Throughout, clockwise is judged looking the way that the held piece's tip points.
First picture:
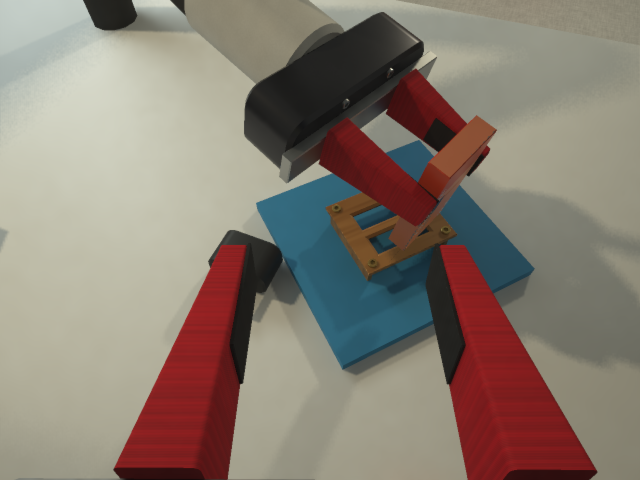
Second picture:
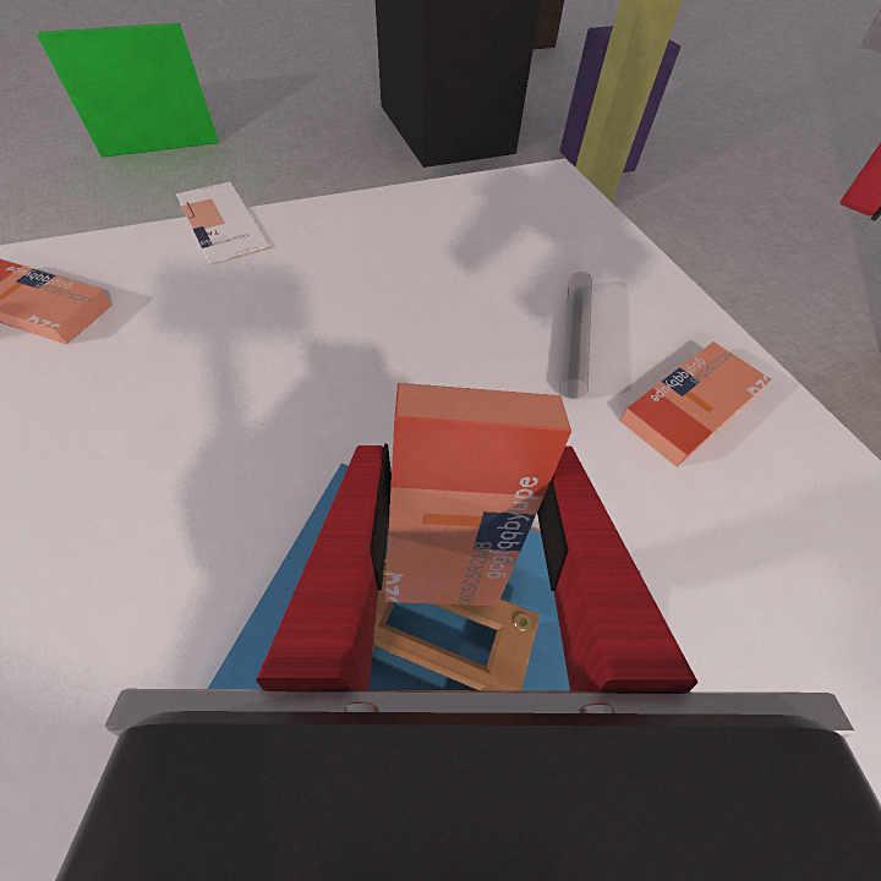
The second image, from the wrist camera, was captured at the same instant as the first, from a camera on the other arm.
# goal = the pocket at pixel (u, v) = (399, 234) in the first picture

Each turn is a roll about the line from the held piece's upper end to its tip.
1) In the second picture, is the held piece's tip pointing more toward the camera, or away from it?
away
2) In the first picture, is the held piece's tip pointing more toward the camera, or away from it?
away
